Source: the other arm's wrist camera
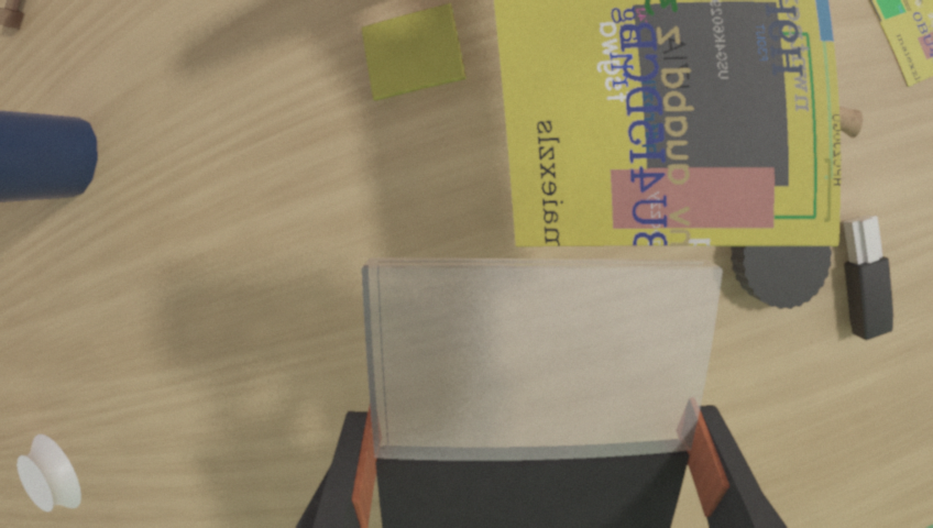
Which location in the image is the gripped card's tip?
[679, 245]
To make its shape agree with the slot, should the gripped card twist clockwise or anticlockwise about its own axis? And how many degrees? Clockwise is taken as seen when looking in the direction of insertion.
Anticlockwise, 20 degrees
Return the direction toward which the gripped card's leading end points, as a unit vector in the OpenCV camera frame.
[0.09, 0.97, 0.24]
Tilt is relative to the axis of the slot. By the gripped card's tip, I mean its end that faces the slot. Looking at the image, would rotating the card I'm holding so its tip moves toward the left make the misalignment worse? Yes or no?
No
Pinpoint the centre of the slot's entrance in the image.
[549, 262]
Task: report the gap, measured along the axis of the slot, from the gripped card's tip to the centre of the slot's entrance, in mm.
3.7 mm
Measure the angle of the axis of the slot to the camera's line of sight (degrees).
77 degrees
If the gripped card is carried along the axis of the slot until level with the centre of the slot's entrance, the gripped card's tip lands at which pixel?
[677, 268]
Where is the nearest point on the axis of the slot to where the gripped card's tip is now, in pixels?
[549, 239]
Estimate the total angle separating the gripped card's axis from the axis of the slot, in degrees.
5 degrees
